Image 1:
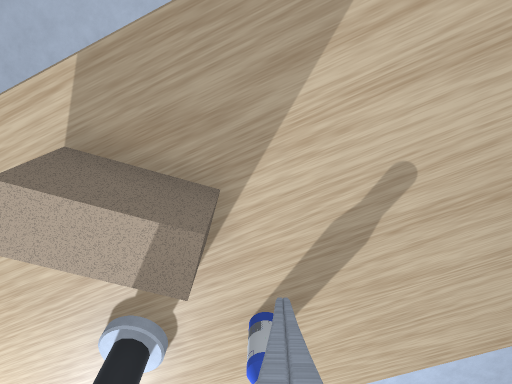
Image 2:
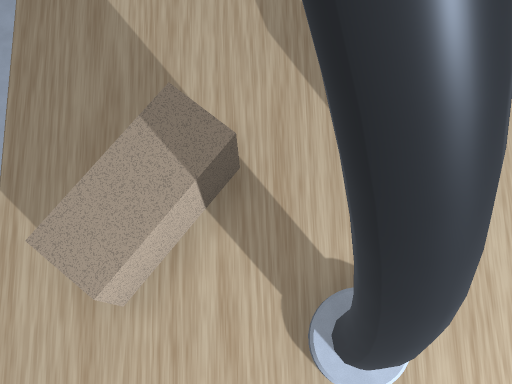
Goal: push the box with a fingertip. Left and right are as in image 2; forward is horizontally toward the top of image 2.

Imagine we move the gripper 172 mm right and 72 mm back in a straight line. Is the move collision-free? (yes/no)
yes
